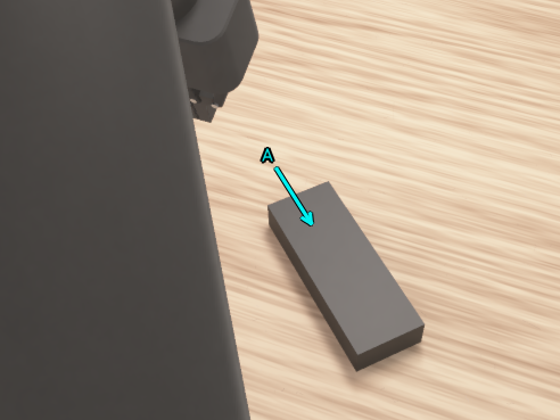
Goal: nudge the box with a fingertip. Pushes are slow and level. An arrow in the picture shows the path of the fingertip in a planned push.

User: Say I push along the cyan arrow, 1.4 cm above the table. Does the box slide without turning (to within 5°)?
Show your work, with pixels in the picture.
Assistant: The push goes from (276, 168) to (311, 223).
In the picture, it goes mostly down.
The center of mass is at (341, 271).
The push's line passes through the center of mass.
Pushing down, through the center of mass, slides it with almost no turn.
Answer: Yes
